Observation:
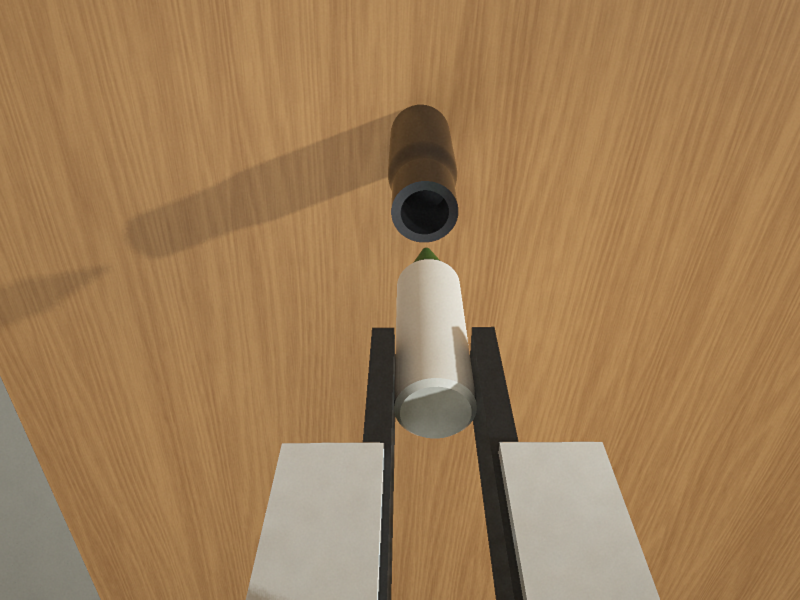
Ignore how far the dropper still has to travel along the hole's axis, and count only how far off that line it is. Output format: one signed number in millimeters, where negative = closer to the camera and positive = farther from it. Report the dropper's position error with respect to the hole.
5.0
